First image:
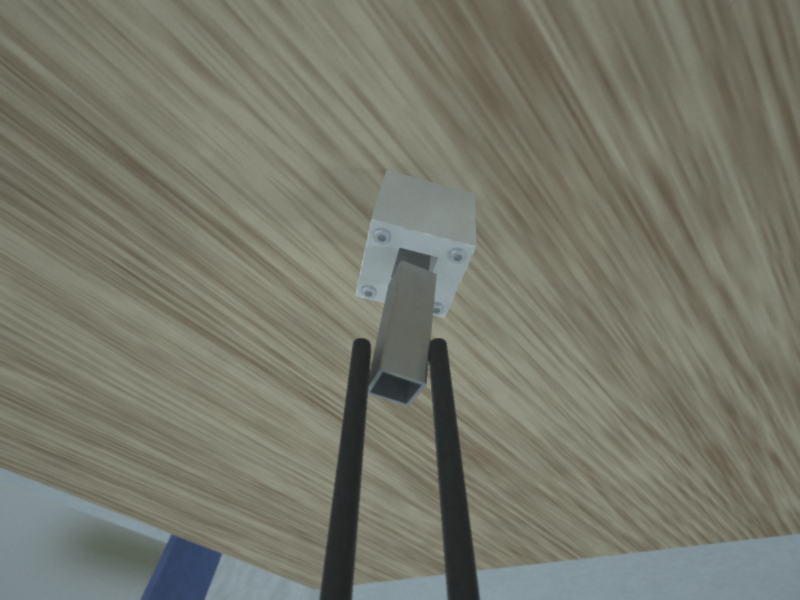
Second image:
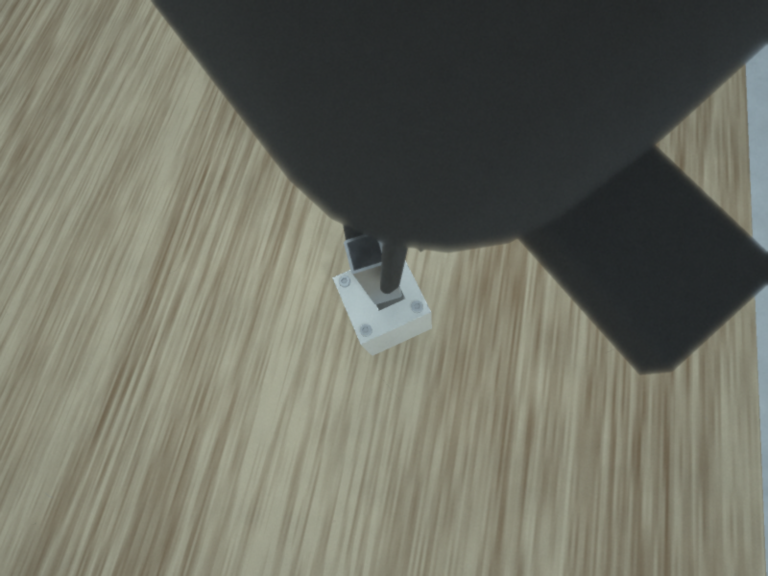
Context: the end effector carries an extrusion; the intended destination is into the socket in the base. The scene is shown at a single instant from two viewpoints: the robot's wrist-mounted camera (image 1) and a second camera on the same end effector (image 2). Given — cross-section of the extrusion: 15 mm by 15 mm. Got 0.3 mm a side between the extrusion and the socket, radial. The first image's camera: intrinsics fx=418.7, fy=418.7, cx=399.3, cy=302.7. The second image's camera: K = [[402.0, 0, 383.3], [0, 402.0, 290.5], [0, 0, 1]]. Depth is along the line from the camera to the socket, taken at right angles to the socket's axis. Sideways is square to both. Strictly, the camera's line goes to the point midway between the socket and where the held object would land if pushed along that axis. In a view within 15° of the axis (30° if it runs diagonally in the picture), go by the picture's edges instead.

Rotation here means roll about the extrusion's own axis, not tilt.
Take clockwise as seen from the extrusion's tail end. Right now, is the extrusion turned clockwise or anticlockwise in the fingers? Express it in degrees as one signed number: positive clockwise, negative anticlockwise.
21.4
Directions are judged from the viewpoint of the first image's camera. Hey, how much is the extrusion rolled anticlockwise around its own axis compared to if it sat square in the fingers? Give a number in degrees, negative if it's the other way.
-21.4
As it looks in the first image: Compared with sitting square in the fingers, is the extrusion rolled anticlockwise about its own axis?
no
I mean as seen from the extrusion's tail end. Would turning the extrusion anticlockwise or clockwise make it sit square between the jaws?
anticlockwise
